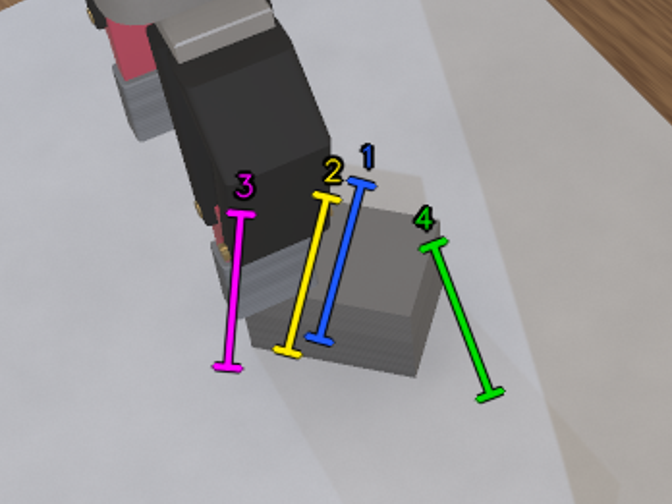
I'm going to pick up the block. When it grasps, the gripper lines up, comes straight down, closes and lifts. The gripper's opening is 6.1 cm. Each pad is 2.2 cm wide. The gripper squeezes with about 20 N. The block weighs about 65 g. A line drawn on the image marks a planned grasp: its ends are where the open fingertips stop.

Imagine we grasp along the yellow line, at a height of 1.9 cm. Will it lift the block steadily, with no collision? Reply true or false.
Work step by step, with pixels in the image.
Open fingertips: [287, 351] and [326, 197]
Way in: clear.
The fingers overlap it by 1.6 cm from their tips.
Width at the pads: 3.8 cm
Once gripped, the pads press on it head-on.
Weight: about 65 g
Center of mass: [344, 284], 1.2 cm horizontally from the middle of where it's gripped
The pads can hold that.
Answer: true
